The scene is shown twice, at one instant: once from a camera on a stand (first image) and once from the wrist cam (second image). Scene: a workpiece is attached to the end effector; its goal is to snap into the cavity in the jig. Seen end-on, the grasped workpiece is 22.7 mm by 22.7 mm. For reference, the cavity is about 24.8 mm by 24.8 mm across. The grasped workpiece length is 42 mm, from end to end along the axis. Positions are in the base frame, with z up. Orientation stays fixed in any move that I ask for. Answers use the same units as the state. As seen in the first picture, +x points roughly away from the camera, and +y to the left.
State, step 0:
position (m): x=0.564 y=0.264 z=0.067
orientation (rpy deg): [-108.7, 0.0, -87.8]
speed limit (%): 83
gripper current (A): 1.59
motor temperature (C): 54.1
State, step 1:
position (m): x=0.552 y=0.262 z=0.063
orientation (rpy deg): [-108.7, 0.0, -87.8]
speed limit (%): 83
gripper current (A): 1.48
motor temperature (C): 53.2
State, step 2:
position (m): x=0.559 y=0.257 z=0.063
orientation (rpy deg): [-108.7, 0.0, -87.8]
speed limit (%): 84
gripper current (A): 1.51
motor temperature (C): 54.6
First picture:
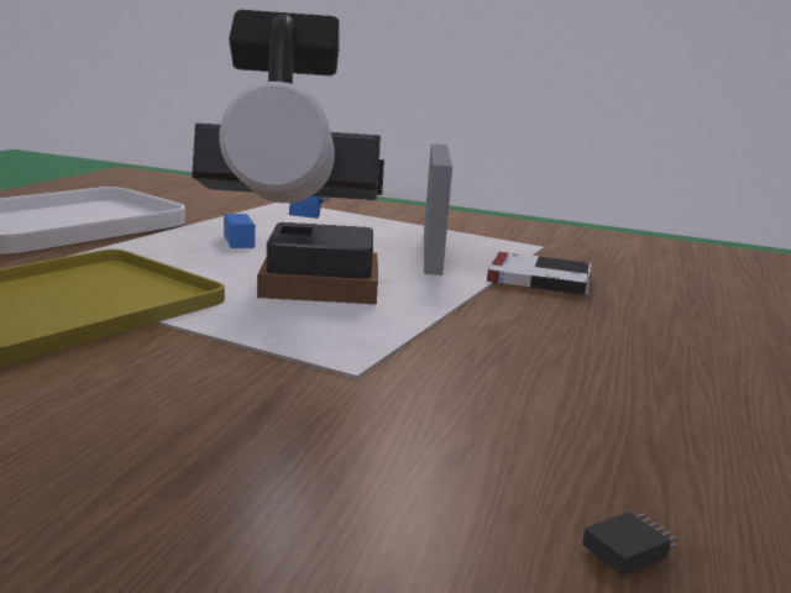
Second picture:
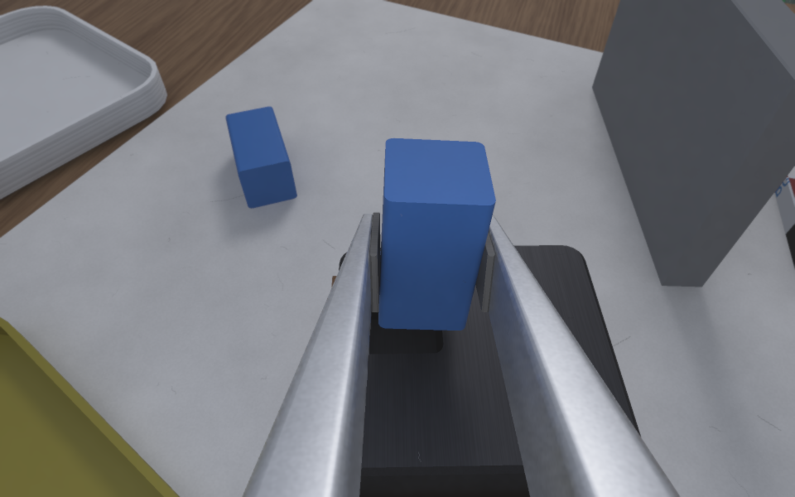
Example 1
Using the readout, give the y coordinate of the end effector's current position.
0.257 m
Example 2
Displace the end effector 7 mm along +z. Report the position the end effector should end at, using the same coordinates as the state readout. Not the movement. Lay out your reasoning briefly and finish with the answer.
Now at x=0.559 y=0.257 z=0.063
Move by x=0.000 y=0.000 z=0.007
x: 0.559 + 0.000 = 0.559
y: 0.257 + 0.000 = 0.257
z: 0.063 + 0.007 = 0.070
So: x=0.559 y=0.257 z=0.070
